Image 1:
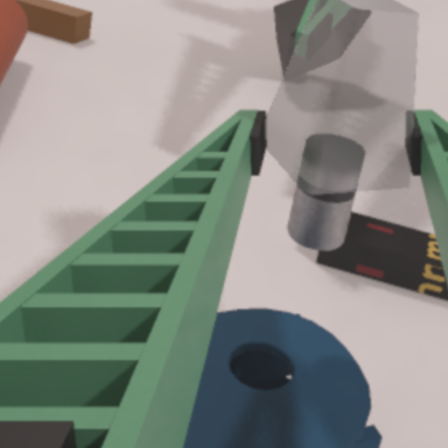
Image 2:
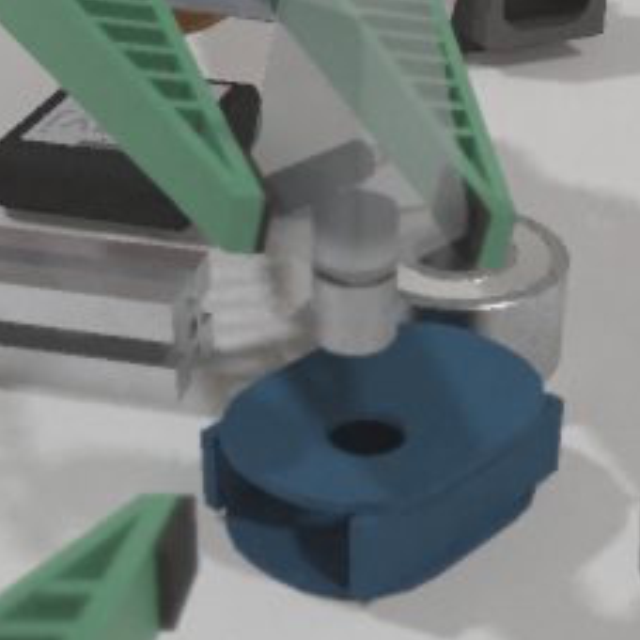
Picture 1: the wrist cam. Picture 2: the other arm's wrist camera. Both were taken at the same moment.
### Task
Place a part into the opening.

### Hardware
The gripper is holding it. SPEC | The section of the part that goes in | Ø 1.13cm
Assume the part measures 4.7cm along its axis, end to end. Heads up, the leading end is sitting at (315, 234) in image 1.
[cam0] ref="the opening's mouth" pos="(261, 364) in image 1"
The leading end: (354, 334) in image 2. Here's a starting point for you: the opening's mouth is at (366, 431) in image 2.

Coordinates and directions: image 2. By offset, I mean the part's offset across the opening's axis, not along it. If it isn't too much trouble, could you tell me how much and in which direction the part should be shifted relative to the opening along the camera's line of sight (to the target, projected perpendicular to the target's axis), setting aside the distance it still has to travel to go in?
11.0 mm away from the camera

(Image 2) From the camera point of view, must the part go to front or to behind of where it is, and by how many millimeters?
To behind, 11.0 mm

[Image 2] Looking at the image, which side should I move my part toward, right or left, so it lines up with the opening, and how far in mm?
Right, 1.9 mm

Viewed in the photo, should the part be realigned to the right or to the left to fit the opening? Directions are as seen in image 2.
Right
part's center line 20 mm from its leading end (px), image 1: (337, 140)
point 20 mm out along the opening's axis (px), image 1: (281, 274)
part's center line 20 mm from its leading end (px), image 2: (355, 199)
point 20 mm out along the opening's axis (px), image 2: (368, 315)
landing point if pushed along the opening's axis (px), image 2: (353, 475)
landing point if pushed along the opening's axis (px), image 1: (292, 334)

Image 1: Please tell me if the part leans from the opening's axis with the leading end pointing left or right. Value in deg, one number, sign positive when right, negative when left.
0.0

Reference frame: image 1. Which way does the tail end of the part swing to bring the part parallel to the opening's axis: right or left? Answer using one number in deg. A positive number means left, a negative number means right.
0.0

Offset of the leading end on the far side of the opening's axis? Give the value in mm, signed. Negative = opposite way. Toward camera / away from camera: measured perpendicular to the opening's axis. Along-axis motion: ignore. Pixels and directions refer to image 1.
10.3

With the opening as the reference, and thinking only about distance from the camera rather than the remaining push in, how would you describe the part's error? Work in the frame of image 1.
Further from the camera than the target
